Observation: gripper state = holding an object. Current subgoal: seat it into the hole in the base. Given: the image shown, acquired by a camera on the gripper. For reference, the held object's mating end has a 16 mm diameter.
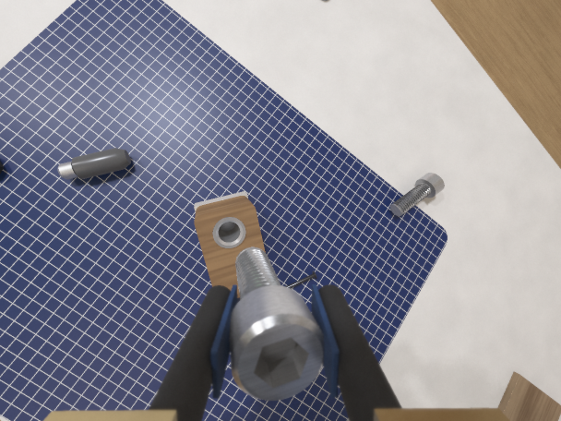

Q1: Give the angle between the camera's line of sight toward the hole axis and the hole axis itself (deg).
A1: 19
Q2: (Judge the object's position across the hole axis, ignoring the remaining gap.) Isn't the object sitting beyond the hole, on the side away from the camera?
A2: No
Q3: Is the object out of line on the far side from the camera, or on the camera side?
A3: On the camera side, 12.1 mm.
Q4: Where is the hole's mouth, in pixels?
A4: (229, 232)
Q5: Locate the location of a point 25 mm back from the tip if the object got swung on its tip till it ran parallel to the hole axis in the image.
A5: (263, 289)
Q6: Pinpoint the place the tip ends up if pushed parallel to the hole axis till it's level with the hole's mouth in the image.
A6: (233, 216)
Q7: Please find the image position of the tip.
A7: (251, 262)
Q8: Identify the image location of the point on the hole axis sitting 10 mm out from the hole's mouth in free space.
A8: (230, 237)
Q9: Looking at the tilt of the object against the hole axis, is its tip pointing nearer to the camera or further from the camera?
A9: further
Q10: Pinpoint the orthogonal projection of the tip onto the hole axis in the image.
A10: (245, 289)
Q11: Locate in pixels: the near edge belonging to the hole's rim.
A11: (226, 223)
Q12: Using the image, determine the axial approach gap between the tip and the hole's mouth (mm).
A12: 87.2
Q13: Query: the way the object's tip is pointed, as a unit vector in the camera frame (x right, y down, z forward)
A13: [-0.20, -0.18, 0.96]
